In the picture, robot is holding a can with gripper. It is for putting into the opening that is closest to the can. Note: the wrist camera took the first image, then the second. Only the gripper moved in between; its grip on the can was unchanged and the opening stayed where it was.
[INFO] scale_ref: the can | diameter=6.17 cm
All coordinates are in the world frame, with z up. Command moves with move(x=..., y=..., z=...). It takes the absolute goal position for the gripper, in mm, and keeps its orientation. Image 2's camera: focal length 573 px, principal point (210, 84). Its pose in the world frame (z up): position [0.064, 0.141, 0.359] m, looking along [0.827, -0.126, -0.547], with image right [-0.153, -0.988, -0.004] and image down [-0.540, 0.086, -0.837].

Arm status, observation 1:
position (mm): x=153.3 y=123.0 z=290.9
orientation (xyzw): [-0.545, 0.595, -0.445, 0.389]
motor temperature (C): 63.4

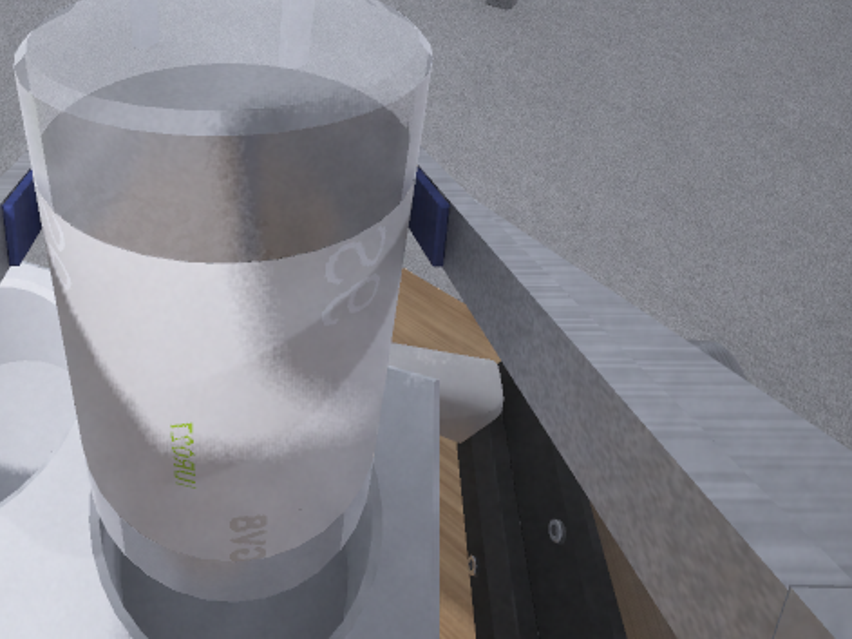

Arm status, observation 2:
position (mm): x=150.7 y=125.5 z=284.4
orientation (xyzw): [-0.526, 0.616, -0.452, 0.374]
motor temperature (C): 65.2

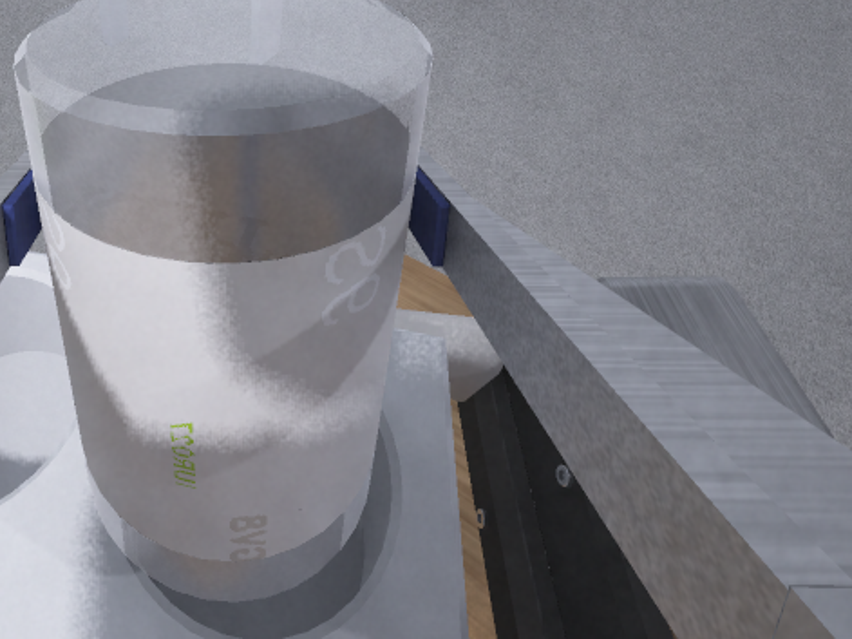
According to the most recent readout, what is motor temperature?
65.2 C

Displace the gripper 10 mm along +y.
move(x=150.7, y=135.5, z=284.4)

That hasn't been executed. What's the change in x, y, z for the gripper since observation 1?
x=-2.6 y=2.5 z=-6.5
